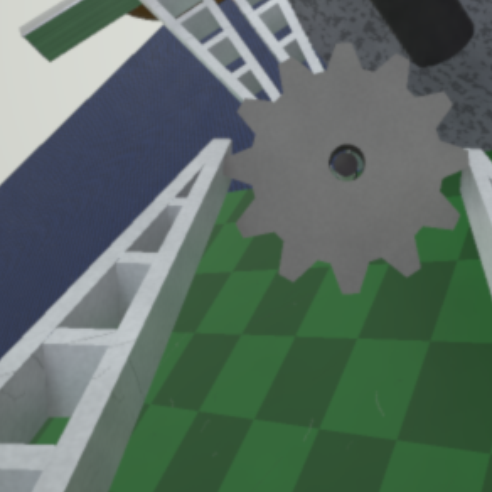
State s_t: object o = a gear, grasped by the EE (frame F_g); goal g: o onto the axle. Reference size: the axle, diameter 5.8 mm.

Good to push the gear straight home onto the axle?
No. Shift the gear 1 mm up in the image. Then push it straight on.

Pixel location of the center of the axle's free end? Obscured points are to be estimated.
(346, 164)

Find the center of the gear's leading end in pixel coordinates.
(346, 167)

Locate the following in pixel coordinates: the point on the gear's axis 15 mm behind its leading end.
(347, 163)

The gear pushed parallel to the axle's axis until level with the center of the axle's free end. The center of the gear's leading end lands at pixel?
(346, 167)
